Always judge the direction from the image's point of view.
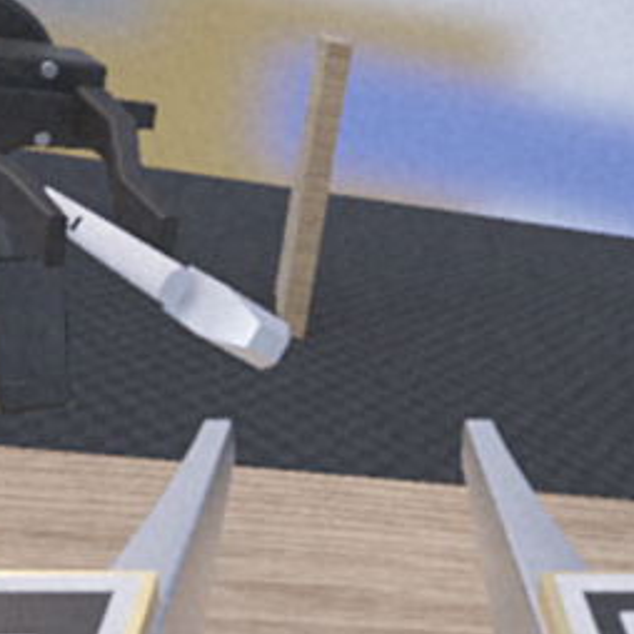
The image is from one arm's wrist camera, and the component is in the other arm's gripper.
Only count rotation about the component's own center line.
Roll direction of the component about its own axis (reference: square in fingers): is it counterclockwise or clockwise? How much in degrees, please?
Clockwise, 30°
